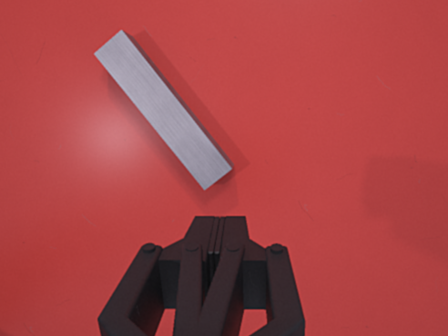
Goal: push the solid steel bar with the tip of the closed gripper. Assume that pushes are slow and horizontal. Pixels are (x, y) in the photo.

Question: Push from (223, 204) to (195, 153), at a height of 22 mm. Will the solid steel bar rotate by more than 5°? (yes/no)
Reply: no

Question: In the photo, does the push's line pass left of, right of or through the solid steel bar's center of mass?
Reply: Through it

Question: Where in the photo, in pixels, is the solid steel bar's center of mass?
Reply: (168, 112)

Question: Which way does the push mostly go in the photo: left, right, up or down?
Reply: up
